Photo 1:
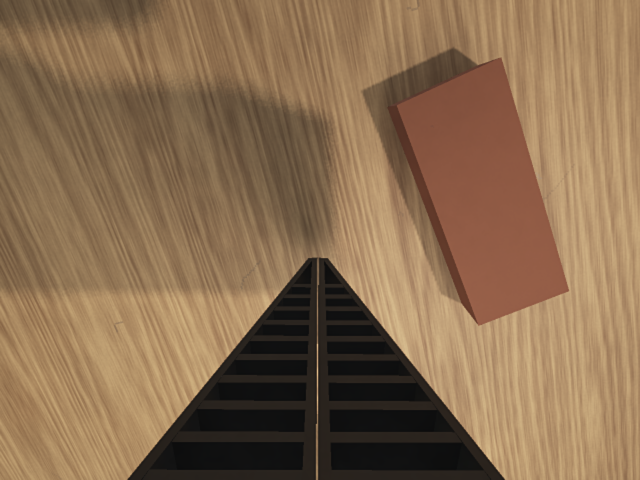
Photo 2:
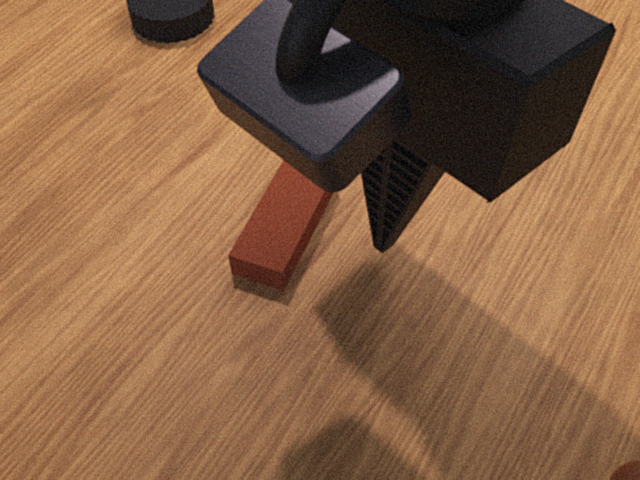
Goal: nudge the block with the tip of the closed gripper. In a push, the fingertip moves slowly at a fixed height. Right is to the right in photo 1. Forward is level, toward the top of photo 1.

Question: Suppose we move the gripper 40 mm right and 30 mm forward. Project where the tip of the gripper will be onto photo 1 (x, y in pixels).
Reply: [453, 173]

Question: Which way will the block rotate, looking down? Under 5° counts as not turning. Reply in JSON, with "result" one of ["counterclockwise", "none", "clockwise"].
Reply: {"result": "clockwise"}
